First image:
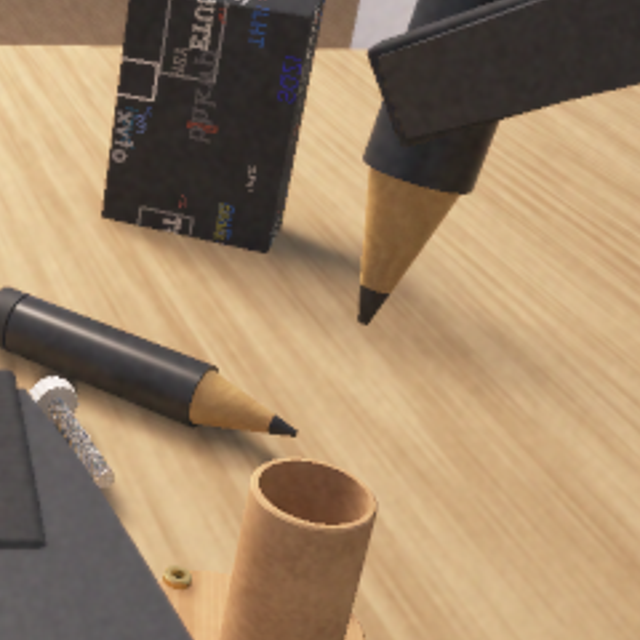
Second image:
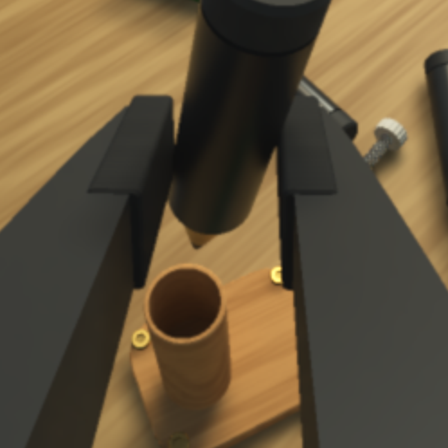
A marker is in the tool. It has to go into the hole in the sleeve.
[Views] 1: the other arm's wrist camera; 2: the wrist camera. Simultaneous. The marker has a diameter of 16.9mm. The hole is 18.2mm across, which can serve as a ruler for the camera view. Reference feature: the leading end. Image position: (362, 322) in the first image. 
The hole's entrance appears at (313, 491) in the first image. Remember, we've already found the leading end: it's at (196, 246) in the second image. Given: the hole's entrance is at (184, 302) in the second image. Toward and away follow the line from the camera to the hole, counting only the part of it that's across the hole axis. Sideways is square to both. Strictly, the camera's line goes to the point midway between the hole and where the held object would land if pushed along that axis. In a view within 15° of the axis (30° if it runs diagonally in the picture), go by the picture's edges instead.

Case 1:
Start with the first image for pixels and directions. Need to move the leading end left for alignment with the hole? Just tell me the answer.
Yes
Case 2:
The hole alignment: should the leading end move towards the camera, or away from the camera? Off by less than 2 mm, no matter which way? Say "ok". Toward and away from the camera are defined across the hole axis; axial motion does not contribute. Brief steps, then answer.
The first image: leading end at (362, 322), hole at (313, 491)
The second image: leading end at (196, 246), hole at (184, 302)
Let g be the gap along the axis, d the offset away from the first image's camera, and s the offset to the right in the first image
s ≈ 1.6 mm
In the first image it looks 27.9 mm out along the axis: 0.84 g + 0.54 d = 27.9
In the second image it looks 4.6 mm across the axis (right is positive): 1.0 d + 0.02 s = 4.6
Solving: g = 30.3 mm, d = 4.6 mm
So: Towards
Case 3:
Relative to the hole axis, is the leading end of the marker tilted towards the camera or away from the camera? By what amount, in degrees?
Towards, 9°
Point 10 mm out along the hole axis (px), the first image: (325, 441)
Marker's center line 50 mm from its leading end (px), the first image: (474, 16)
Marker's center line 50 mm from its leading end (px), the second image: (229, 125)
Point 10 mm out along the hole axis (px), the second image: (181, 284)
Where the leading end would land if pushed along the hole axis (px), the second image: (203, 303)
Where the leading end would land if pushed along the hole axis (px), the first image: (326, 479)
